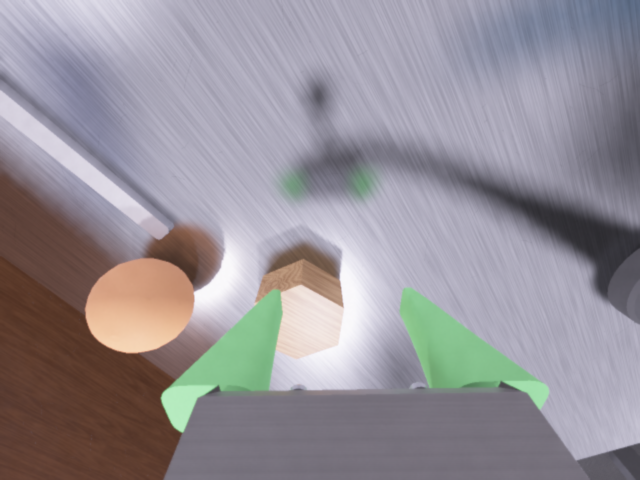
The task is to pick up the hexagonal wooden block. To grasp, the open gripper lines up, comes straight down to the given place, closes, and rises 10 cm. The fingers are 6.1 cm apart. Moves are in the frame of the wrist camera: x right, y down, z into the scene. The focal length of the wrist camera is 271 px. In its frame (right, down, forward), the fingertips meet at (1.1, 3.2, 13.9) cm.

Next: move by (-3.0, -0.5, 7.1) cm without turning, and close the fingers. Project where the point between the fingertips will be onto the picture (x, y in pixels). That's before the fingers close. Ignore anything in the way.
(295, 274)

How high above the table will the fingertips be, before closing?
2.0 cm

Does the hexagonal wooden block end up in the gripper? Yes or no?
No
